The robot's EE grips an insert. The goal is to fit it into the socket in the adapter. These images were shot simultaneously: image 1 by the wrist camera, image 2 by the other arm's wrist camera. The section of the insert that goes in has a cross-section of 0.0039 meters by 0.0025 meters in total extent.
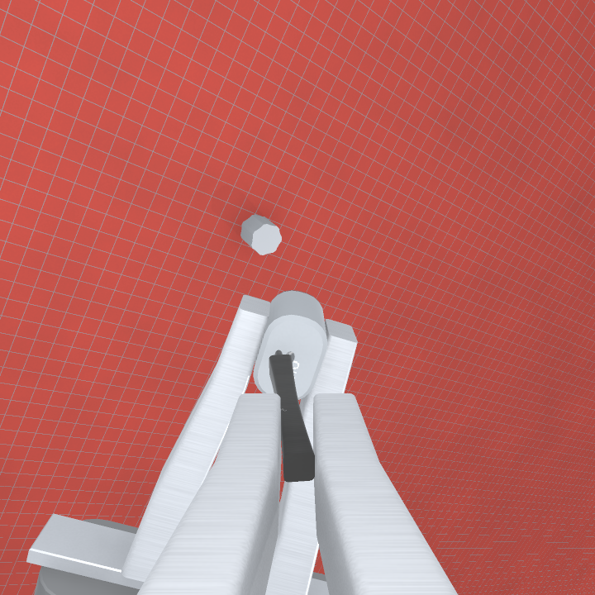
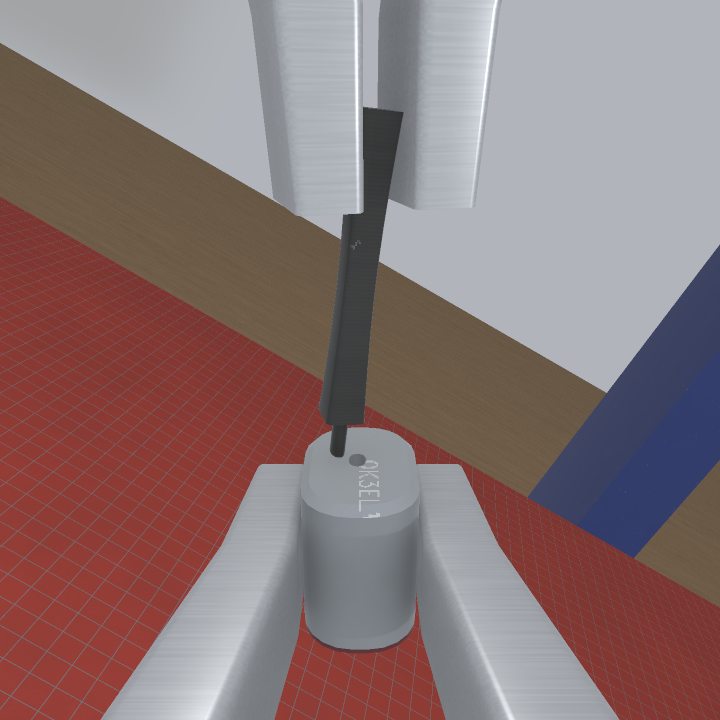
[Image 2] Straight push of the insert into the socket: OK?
Not yet. Tilt the insert's back end 6 deg left, pivoting on its tip. Twist it 17 deg clockwise, as seen from its back end. Shift the insert 3.5 mm right. Then push it straight in.
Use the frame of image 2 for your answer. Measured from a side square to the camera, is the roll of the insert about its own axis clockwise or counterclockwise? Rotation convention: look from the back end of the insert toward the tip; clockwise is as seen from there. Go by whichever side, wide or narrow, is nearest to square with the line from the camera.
counterclockwise
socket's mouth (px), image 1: (289, 358)
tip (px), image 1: (278, 355)
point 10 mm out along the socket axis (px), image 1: (288, 371)
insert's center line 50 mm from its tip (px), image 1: (296, 449)
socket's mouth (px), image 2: (357, 459)
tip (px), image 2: (336, 452)
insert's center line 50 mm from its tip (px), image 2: (370, 155)
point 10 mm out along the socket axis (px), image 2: (357, 407)
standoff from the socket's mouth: 1.2 mm
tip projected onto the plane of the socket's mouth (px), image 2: (337, 458)
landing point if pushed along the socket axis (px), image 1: (278, 354)
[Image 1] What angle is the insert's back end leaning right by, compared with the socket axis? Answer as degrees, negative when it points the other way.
+6
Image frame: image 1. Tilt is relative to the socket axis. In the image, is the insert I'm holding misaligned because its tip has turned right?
No
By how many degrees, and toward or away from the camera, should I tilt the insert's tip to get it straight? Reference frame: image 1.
2 degrees, away from the camera.
